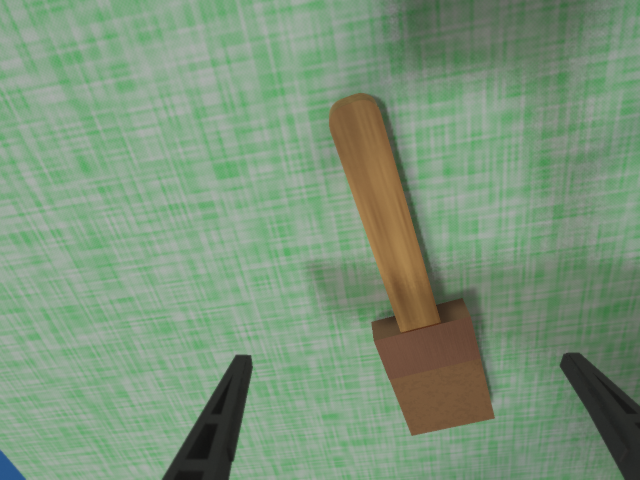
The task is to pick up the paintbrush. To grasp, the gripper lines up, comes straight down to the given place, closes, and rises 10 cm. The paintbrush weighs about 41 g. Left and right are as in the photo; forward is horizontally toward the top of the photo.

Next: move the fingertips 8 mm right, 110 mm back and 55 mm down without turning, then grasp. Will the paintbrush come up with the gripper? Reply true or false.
false

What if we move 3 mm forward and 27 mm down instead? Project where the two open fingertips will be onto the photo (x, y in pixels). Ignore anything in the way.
(263, 296) and (526, 294)
